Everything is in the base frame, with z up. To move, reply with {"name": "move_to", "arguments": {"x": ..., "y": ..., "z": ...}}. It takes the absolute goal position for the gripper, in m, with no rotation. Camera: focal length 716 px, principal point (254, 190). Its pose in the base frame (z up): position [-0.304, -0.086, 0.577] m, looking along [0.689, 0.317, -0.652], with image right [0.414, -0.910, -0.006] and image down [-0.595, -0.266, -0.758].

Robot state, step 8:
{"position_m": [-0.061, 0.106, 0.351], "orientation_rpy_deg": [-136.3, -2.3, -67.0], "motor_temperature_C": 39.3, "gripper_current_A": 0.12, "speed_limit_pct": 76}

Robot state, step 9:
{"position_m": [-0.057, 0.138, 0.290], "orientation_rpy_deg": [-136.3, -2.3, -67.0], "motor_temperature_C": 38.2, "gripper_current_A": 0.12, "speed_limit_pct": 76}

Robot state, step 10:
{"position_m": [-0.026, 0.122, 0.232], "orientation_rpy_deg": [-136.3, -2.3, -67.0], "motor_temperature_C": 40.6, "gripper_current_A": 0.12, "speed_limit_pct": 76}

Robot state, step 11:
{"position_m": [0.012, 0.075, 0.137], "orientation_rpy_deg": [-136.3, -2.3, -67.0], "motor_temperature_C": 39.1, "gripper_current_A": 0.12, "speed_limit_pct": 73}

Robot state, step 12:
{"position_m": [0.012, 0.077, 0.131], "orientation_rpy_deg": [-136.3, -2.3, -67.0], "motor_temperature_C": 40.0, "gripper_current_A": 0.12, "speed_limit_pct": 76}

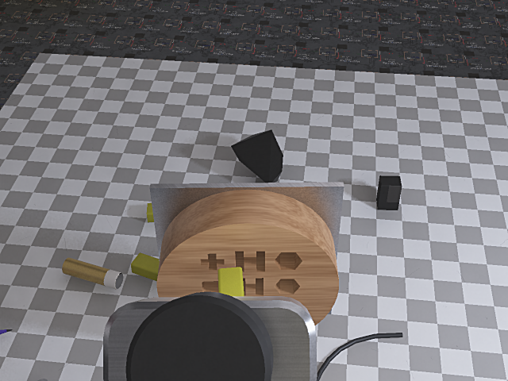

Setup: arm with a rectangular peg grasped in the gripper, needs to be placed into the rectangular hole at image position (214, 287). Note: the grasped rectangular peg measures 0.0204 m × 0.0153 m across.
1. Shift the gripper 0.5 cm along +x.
{"name": "move_to", "arguments": {"x": 0.017, "y": 0.077, "z": 0.131}}
